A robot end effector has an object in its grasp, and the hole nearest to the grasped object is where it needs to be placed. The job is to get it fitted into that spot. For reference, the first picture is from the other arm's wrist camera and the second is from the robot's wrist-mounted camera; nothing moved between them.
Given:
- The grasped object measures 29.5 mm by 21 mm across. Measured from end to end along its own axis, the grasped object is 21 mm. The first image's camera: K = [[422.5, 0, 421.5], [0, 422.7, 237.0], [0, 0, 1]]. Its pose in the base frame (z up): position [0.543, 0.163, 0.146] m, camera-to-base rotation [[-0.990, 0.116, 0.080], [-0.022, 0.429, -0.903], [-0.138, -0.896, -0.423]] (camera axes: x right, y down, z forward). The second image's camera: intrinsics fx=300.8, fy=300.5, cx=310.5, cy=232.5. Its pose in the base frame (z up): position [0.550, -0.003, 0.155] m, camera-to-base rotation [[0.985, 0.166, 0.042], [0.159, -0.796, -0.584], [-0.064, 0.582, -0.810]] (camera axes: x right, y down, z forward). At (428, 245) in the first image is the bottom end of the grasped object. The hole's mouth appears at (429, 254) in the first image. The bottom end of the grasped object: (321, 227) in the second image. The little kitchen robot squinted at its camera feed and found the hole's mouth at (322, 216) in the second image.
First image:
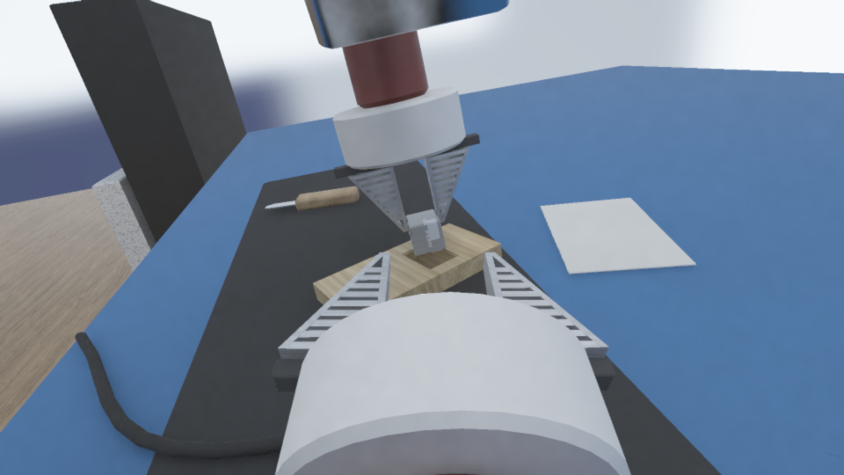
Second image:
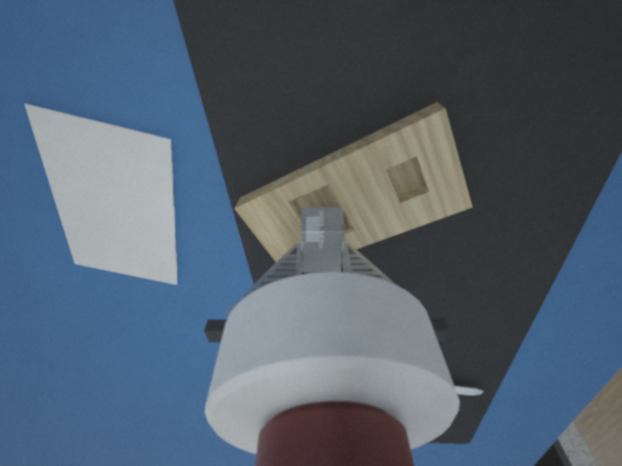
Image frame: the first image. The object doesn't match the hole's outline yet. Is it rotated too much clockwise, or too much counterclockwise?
It's rotated too much clockwise.
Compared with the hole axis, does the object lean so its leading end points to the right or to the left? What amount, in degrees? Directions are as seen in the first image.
4° right
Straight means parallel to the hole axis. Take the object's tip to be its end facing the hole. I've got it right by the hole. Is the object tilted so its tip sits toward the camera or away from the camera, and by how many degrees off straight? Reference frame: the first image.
Tip toward the camera, 6°
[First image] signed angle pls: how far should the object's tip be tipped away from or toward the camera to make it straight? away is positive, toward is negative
+6°
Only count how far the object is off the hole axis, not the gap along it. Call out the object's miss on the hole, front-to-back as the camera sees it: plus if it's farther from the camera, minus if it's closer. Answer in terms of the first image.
+4 mm
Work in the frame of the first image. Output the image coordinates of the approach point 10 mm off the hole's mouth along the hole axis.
(427, 241)
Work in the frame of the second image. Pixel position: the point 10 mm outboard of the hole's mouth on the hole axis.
(321, 226)
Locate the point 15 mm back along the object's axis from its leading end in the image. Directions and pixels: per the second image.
(322, 246)
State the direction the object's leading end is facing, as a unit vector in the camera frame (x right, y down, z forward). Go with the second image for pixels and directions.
[0.01, -0.66, 0.75]
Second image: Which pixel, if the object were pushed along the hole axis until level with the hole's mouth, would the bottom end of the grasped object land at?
(321, 222)
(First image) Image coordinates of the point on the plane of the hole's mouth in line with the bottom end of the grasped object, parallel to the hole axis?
(428, 251)
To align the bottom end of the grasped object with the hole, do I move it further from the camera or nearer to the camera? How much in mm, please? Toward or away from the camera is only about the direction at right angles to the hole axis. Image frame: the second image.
4 mm nearer
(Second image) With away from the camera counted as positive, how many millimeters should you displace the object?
-4 mm
